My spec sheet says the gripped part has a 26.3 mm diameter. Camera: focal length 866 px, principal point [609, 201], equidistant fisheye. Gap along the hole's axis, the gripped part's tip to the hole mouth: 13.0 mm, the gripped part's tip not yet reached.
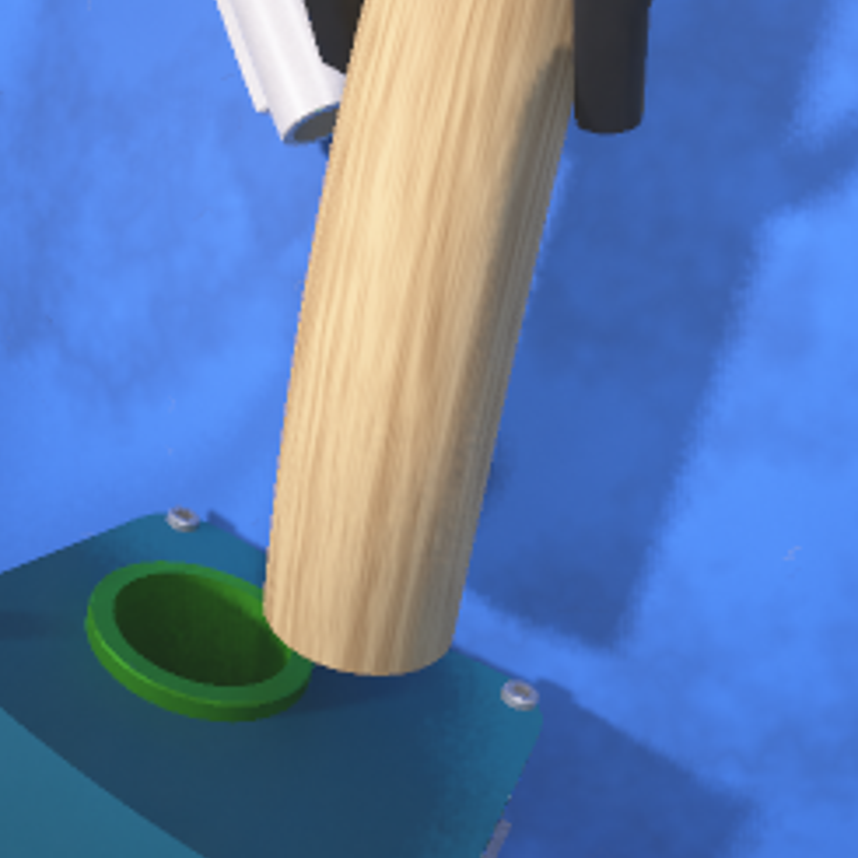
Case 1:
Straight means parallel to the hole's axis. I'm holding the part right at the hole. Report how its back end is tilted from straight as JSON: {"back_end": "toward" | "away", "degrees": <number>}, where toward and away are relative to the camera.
{"back_end": "toward", "degrees": 3}

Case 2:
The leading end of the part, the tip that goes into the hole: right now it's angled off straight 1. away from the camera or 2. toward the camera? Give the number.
1

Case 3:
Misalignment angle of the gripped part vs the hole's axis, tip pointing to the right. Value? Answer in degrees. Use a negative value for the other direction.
7

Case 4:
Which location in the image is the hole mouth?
[203, 625]

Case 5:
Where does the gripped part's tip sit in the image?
[359, 614]

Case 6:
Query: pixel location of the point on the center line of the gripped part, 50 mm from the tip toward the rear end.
[421, 264]

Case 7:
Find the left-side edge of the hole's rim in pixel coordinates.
[117, 593]

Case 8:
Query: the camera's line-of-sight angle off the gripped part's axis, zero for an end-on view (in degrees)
55 degrees

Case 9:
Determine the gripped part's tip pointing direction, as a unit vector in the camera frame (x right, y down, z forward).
[-0.23, 0.97, 0.09]

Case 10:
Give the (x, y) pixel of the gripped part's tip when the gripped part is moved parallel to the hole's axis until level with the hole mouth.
[337, 685]
